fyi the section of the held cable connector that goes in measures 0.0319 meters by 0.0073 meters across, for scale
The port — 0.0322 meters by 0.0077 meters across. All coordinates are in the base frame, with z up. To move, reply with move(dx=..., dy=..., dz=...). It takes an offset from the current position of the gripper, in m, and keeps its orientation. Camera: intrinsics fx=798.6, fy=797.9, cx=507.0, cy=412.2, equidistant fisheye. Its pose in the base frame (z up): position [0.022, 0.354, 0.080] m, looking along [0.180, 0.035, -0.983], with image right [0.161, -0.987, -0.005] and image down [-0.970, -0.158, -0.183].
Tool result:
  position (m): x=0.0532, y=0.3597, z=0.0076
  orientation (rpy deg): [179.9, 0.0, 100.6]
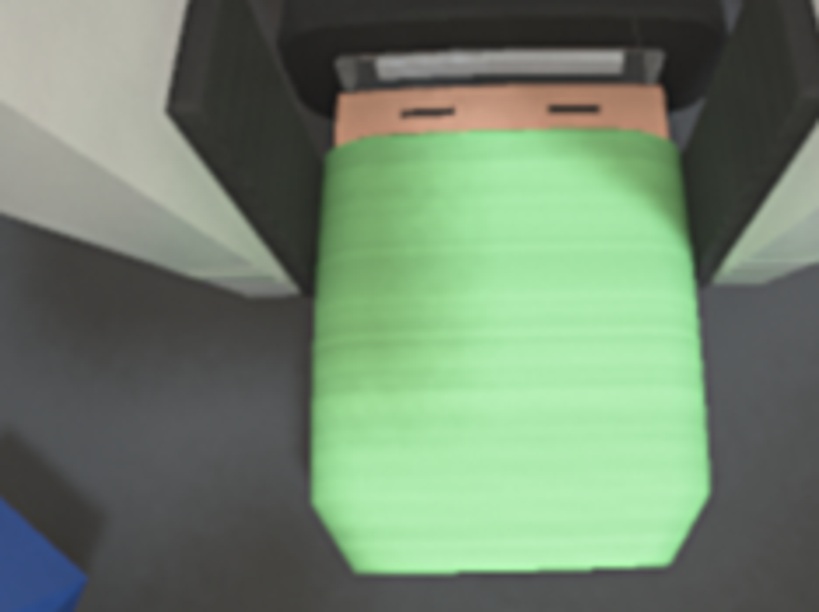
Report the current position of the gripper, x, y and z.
x=0.0532, y=0.3597, z=0.0076
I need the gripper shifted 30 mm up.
move(dx=0.0000, dy=0.0000, dz=0.0300)
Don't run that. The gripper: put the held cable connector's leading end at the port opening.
move(dx=0.0039, dy=0.0007, dz=-0.0001)
